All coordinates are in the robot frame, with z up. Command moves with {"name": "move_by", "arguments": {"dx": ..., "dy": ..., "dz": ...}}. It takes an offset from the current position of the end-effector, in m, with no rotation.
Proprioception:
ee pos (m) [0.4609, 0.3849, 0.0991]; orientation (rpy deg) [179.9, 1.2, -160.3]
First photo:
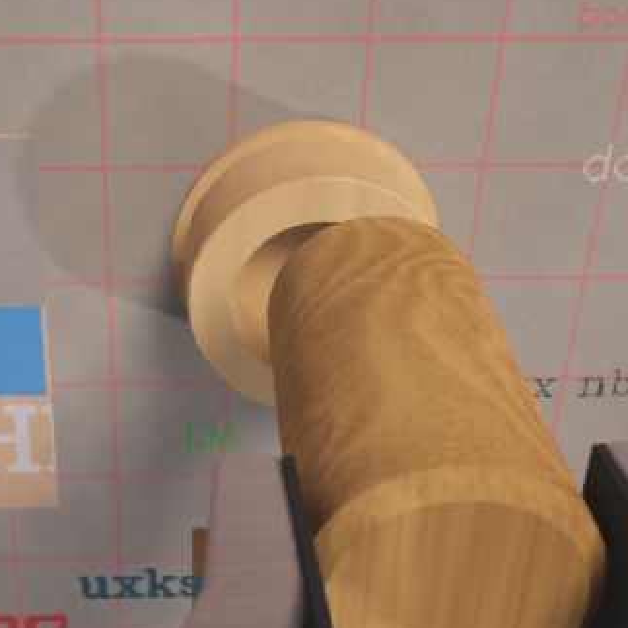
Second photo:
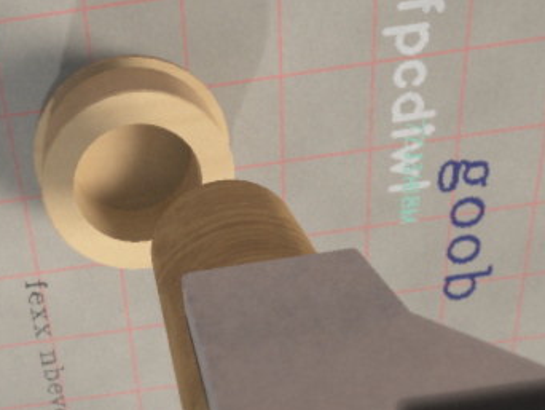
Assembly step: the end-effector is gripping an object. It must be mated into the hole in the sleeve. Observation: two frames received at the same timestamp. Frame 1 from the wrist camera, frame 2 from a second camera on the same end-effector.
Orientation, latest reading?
[179.9, 1.2, -160.3]

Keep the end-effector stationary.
{"name": "move_by", "arguments": {"dx": 0.0000, "dy": 0.0000, "dz": 0.0000}}
